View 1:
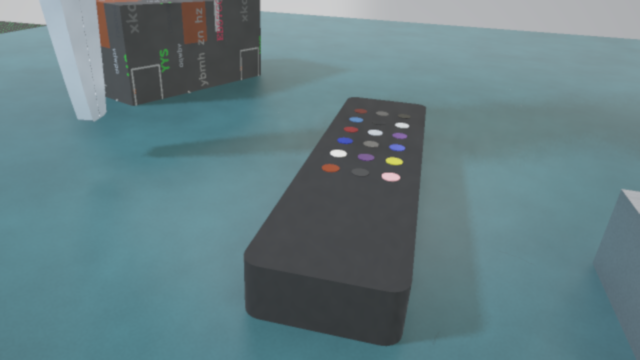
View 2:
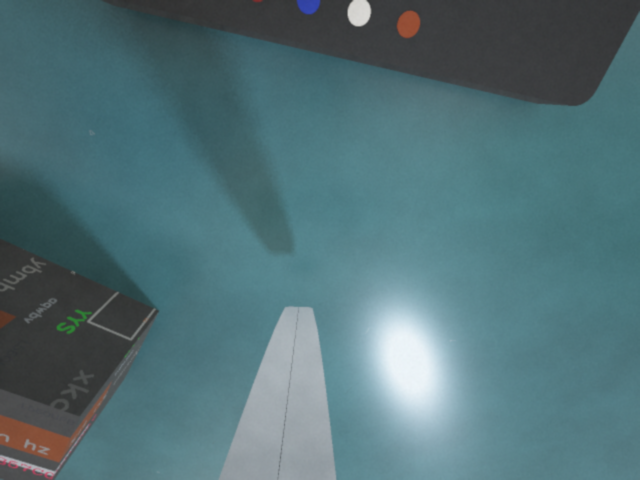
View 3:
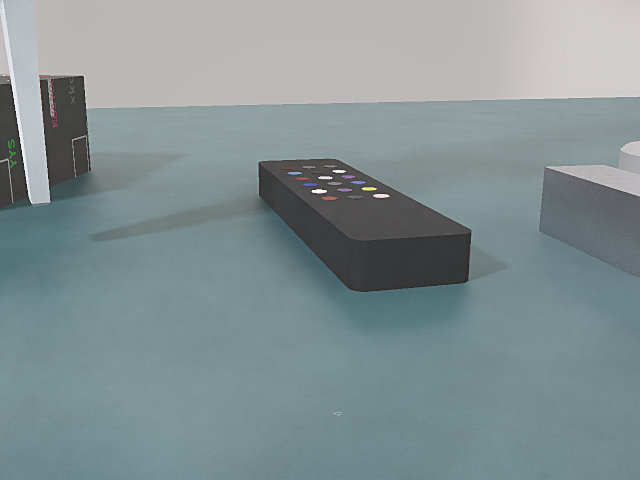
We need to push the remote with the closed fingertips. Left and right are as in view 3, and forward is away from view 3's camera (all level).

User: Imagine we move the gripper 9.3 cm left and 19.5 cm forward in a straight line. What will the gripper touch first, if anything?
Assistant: The box
